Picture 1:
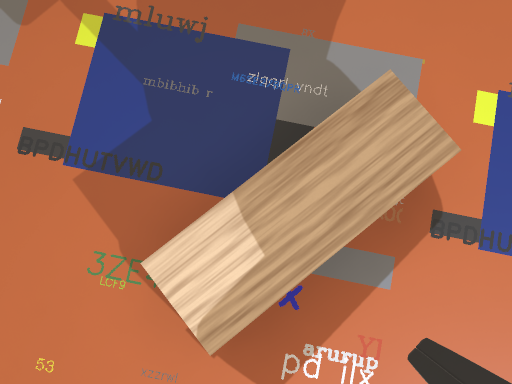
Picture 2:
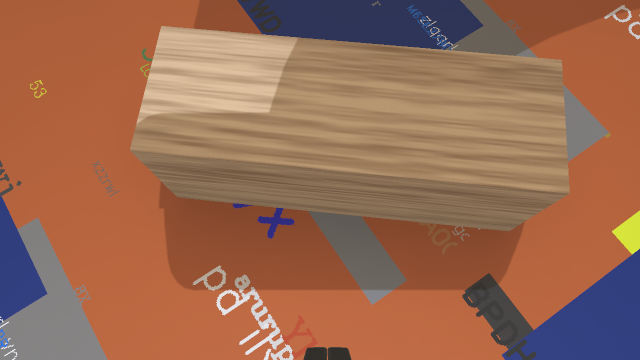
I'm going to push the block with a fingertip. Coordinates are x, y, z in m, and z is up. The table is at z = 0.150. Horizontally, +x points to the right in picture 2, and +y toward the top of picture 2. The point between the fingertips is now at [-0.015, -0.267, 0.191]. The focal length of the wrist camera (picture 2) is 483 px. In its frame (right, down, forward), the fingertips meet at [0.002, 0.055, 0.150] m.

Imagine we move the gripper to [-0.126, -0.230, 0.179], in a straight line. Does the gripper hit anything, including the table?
No

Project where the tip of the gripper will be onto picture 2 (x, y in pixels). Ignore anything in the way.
[21, 247]
